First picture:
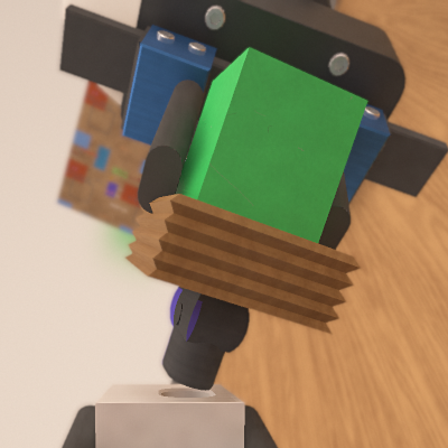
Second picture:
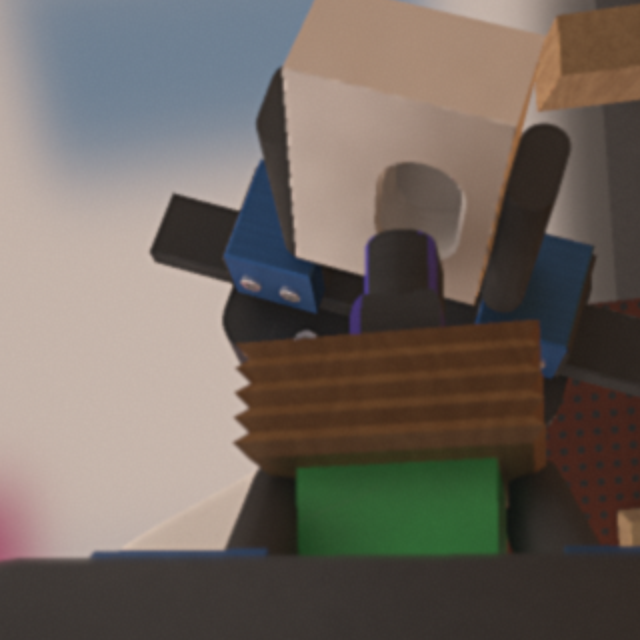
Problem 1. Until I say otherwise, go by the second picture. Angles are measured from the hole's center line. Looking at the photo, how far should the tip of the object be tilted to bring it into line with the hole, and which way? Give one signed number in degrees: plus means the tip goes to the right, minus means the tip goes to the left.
19°

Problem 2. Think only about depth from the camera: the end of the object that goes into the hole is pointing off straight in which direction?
Toward the camera

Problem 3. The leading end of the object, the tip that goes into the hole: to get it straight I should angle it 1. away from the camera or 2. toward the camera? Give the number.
1

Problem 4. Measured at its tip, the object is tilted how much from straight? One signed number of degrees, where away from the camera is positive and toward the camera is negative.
-7°

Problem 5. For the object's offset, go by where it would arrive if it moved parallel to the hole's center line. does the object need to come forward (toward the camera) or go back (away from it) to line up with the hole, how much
forward, 4.9 mm

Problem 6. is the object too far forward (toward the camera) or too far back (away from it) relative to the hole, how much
too far back, 4.9 mm

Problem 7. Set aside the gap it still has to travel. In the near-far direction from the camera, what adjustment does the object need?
Move it nearer the camera.

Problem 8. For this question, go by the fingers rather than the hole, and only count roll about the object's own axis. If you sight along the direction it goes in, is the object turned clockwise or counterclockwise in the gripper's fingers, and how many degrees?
Counterclockwise, 9 degrees

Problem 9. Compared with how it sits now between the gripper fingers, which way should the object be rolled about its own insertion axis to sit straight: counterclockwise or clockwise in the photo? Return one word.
clockwise

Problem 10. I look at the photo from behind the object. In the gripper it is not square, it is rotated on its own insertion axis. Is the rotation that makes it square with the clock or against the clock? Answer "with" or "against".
with

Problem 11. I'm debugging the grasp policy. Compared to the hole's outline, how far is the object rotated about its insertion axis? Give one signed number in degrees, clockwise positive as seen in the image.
-11°

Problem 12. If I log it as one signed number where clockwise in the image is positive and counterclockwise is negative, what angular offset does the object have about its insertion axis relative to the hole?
-11°

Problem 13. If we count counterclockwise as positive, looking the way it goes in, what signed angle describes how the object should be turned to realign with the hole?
-11°
